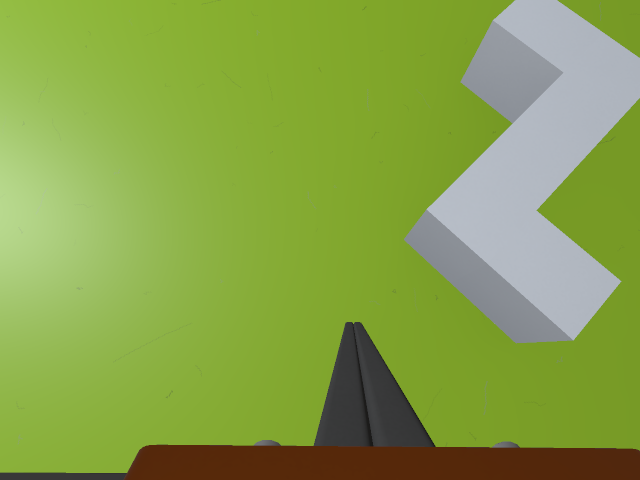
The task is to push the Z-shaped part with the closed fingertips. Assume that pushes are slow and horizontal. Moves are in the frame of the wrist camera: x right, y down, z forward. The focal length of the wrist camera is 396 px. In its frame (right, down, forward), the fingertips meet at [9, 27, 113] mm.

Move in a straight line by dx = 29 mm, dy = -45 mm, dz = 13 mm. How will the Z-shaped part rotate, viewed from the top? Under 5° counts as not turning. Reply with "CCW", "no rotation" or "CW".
CW

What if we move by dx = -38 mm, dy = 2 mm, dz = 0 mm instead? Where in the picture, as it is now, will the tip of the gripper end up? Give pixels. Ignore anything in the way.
[220, 343]

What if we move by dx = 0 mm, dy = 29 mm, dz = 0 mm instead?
[352, 436]

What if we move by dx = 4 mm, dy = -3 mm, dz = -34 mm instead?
[387, 363]
